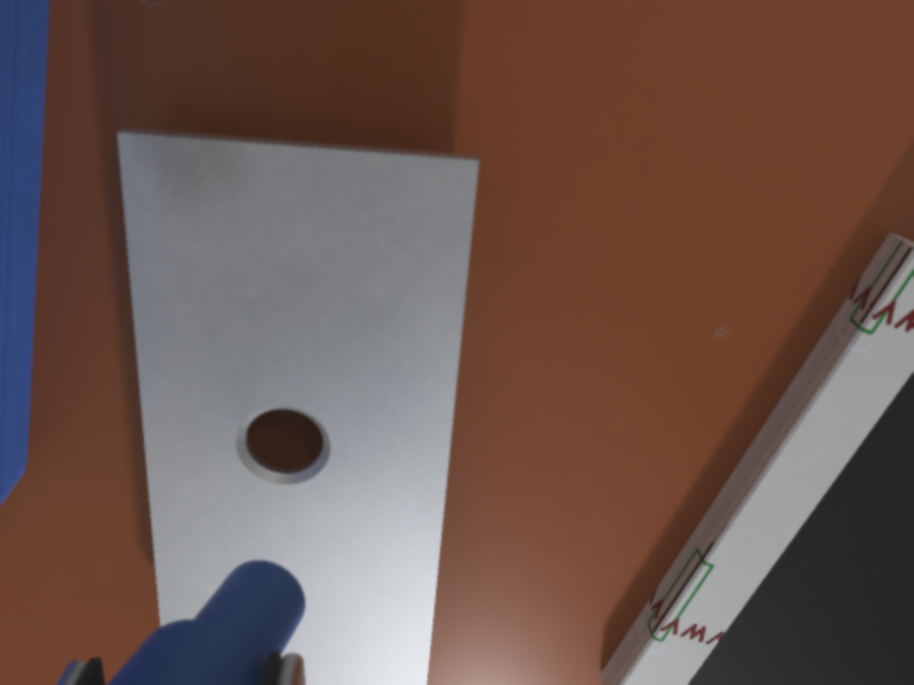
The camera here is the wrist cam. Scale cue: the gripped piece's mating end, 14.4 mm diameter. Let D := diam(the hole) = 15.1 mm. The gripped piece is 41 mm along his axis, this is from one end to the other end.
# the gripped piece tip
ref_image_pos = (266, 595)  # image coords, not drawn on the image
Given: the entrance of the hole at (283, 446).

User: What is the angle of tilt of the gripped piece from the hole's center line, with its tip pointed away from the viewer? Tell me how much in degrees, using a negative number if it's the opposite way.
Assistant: 10

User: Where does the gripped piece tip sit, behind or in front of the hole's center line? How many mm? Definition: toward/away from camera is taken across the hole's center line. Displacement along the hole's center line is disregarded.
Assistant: 11 mm behind

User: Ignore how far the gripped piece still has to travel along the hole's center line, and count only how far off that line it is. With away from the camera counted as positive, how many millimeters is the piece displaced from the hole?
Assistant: 11 mm

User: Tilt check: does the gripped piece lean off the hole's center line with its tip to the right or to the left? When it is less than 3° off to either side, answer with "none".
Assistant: right

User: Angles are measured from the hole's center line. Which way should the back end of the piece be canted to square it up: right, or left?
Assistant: It should be canted right.

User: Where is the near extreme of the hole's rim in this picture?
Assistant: (290, 414)

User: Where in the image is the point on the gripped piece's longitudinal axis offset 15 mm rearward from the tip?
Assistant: (232, 646)

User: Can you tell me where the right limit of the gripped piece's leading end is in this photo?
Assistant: (300, 606)

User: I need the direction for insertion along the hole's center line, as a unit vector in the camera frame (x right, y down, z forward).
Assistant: [-0.04, -0.45, 0.89]

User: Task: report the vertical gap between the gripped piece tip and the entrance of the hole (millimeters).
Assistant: 29

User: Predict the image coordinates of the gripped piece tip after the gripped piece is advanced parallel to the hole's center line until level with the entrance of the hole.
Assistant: (289, 493)

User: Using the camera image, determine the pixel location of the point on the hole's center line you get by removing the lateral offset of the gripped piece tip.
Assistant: (258, 542)
